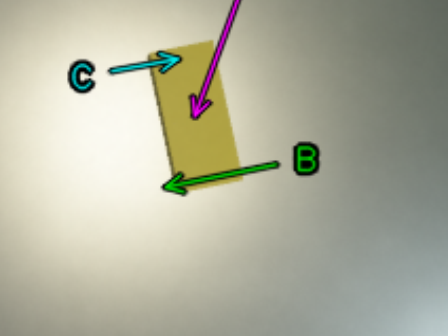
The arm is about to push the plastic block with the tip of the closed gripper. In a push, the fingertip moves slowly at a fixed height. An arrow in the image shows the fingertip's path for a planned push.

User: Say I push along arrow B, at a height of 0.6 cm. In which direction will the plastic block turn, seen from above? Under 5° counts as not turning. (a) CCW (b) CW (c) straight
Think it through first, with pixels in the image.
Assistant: The push goes from (276, 164) to (165, 187).
In the image, it goes mostly left.
The center of mass is at (193, 116).
The push's line passes below the center of mass.
Pushing left, below the center of mass, turns it clockwise.
Answer: b
